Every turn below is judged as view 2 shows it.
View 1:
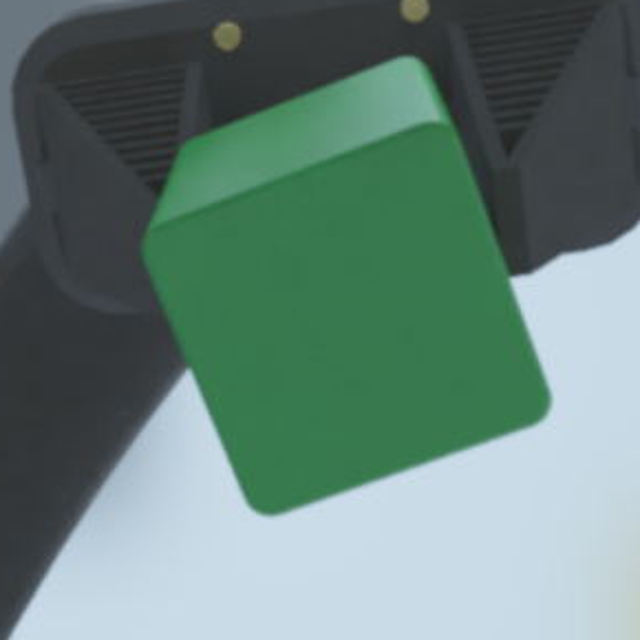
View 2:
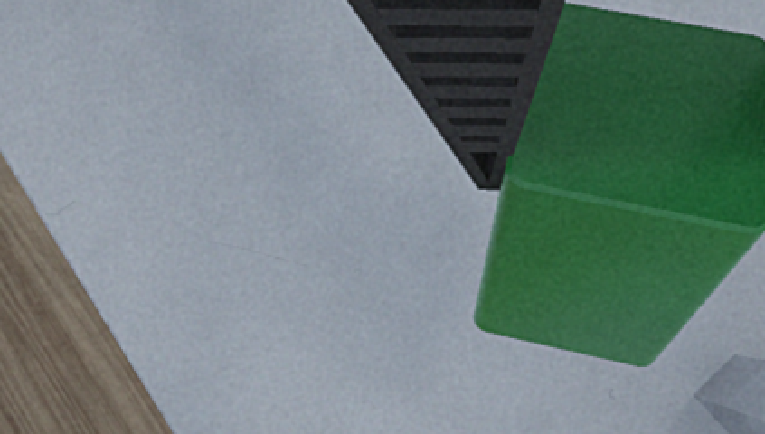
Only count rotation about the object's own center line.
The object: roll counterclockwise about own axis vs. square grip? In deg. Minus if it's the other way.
-13
